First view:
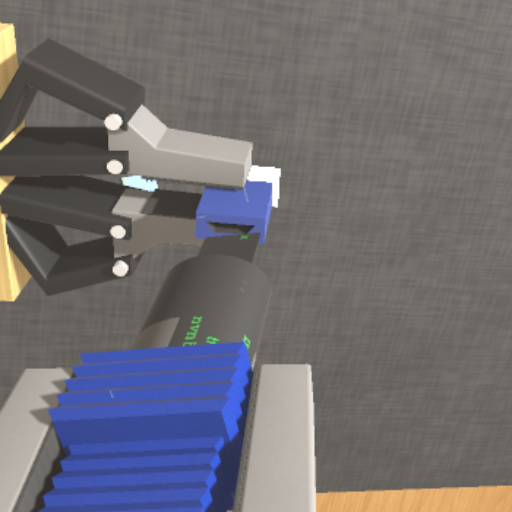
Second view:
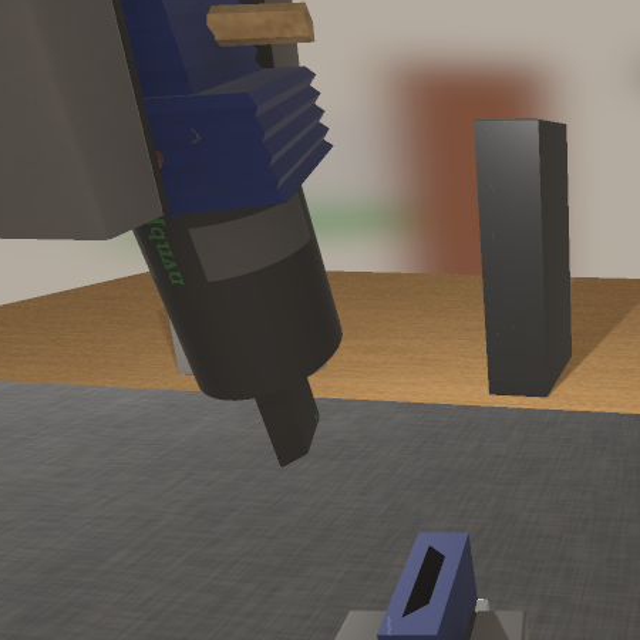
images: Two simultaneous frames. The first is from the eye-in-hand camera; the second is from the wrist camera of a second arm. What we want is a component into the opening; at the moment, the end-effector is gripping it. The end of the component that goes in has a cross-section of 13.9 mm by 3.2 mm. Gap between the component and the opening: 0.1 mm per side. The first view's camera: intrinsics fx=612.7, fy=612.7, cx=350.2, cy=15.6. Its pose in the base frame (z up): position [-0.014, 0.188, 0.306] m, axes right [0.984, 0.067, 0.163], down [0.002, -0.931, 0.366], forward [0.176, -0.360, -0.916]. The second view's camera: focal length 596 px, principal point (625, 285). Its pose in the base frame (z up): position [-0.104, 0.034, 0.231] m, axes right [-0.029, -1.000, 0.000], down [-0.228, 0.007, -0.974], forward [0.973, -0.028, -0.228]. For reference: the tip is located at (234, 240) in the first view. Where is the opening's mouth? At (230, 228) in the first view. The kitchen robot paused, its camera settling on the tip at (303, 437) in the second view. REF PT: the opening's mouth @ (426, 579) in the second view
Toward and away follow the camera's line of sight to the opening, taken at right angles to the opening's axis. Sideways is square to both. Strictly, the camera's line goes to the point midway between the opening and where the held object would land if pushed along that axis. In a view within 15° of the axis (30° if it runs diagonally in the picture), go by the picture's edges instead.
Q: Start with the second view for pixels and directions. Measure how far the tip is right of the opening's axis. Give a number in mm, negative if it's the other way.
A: -13
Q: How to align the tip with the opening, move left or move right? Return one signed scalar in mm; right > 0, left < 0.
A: 13
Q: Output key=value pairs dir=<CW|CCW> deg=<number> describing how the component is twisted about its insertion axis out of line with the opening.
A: dir=CCW deg=14.4
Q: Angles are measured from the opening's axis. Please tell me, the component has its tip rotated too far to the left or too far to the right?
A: Too far to the right.
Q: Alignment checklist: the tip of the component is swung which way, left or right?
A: right
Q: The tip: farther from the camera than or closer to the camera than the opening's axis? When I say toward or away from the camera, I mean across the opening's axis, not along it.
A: farther
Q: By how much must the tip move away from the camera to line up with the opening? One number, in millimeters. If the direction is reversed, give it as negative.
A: -14
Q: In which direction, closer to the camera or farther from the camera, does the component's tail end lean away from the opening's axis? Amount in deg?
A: closer, 1.7°
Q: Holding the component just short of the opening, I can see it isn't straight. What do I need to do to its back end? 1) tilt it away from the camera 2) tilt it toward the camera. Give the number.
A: 1
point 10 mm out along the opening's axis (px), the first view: (223, 253)
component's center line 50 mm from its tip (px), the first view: (162, 442)
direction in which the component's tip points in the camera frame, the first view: [0.06, -0.32, 0.95]
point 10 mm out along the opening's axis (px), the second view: (418, 534)
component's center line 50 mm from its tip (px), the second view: (193, 116)
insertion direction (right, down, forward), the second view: [0.00, 0.92, 0.39]
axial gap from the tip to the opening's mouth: 25 mm
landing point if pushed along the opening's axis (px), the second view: (333, 552)
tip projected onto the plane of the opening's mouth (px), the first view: (251, 178)
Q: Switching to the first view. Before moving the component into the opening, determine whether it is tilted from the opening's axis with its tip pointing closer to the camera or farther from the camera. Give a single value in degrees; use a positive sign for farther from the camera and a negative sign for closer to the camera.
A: 1.2
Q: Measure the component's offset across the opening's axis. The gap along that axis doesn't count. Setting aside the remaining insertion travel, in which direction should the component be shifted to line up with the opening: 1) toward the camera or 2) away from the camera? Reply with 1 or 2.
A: 2
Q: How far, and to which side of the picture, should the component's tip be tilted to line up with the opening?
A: 3.3° to the left
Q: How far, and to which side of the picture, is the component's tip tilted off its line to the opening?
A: 3.3° to the right
